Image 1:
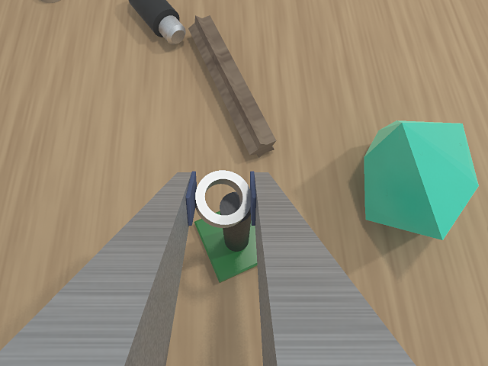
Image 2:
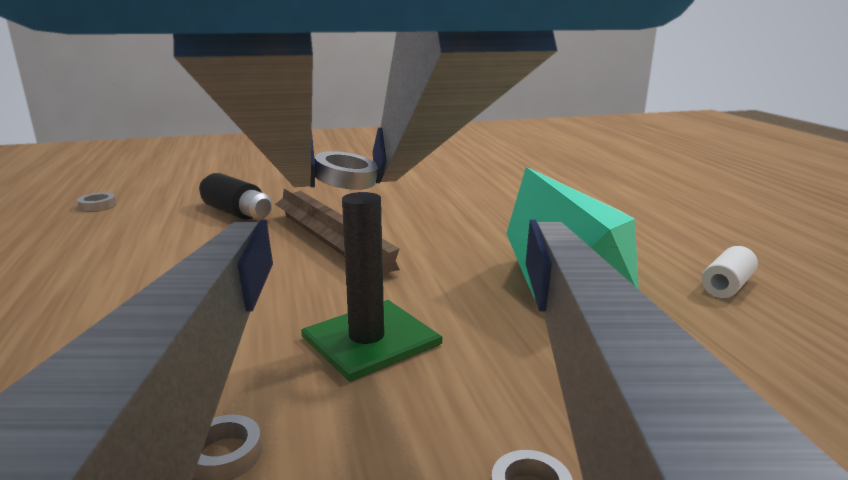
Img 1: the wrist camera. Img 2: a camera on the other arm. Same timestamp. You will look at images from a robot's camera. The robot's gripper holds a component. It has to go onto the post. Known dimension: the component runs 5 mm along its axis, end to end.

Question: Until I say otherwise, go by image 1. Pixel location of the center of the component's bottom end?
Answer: (221, 201)
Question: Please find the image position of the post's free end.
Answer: (236, 207)
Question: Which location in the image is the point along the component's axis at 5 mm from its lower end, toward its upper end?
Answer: (223, 197)
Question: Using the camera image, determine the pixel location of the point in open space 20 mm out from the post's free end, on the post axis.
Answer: (235, 186)
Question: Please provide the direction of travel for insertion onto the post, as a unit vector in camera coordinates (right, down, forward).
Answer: [0.00, 0.39, 0.92]
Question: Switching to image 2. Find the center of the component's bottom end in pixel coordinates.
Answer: (344, 178)
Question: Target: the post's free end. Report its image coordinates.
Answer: (361, 197)
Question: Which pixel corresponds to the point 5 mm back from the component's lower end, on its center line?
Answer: (346, 162)
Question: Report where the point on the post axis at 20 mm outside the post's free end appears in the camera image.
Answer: (359, 134)
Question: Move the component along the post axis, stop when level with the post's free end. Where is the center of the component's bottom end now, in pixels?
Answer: (345, 199)
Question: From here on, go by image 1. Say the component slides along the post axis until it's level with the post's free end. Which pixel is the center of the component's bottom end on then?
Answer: (222, 207)
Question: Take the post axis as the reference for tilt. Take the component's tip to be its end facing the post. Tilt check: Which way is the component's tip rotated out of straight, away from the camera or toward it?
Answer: The tip is rotated 4.4° away from the camera.
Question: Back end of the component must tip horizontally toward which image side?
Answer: Left
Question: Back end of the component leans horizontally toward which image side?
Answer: Right
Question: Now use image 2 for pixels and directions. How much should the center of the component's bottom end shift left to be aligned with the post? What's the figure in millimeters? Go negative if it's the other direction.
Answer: -5
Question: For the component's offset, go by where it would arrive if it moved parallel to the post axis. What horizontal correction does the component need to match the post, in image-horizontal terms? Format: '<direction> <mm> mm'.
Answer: right 5 mm
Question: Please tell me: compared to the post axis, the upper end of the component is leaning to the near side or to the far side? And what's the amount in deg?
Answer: 2.5° to the near side
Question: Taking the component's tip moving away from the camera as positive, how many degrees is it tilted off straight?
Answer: 2.5°
